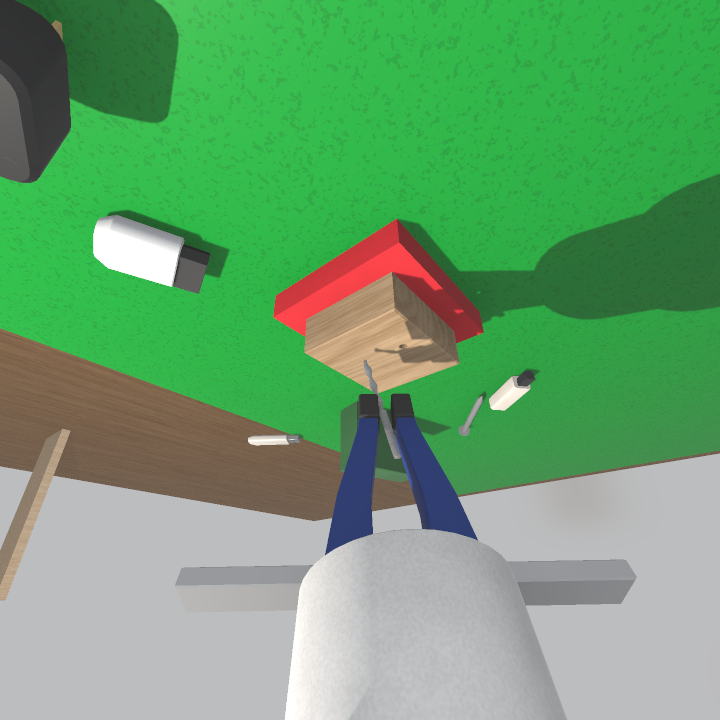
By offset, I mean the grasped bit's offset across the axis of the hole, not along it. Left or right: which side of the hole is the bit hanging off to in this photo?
left
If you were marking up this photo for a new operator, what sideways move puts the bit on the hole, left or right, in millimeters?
Right, 20.2 mm
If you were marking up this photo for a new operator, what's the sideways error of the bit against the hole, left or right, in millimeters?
Left, 20.2 mm
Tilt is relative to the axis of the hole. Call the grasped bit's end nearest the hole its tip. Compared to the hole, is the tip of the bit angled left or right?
Left.
